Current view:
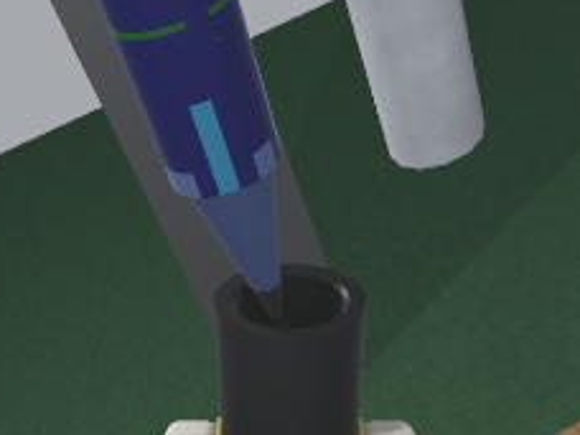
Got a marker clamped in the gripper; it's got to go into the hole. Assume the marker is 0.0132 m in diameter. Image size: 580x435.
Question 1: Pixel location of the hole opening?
(289, 298)
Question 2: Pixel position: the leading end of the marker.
(277, 315)
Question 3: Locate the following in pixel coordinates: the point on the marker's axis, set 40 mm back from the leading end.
(171, 6)
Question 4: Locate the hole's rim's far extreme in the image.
(289, 272)
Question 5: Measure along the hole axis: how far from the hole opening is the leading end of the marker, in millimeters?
2.0 mm
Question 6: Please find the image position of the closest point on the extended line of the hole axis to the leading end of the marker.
(289, 285)
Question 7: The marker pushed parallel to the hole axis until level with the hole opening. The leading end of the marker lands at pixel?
(277, 328)
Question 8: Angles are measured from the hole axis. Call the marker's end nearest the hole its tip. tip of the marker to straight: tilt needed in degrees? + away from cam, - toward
-9.0°
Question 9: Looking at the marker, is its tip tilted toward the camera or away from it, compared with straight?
away
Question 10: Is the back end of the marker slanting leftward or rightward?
It slants leftward.
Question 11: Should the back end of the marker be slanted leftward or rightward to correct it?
It should be slanted rightward.
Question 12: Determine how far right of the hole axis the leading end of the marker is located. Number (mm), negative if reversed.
-1.8
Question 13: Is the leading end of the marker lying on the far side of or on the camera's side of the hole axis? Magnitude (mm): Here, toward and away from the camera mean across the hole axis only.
Camera's side, 8.3 mm
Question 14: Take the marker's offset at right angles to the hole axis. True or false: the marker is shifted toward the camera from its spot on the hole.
True
